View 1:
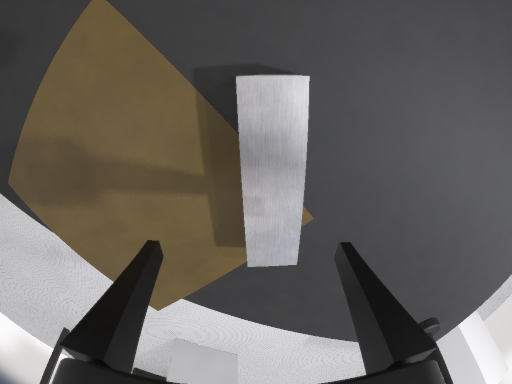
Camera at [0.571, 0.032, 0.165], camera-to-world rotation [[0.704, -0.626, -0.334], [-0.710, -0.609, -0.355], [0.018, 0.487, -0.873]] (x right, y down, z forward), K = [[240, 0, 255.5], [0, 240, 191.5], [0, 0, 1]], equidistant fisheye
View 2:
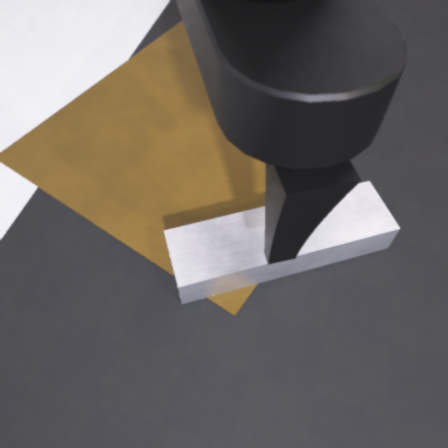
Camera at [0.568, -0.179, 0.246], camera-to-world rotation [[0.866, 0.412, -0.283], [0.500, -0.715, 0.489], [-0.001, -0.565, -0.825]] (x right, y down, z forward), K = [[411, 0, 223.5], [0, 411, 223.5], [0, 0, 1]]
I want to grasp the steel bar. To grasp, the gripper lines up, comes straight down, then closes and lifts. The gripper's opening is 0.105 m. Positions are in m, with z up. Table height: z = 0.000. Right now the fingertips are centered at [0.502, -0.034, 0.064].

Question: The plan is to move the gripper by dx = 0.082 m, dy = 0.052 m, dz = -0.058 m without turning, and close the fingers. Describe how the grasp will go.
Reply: It swings in the fingers, since they grip too far from its center of mass.

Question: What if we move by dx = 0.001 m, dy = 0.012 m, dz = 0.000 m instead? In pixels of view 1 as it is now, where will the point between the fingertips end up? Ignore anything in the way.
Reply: [234, 240]

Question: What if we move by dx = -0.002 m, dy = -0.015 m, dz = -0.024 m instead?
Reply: [263, 240]
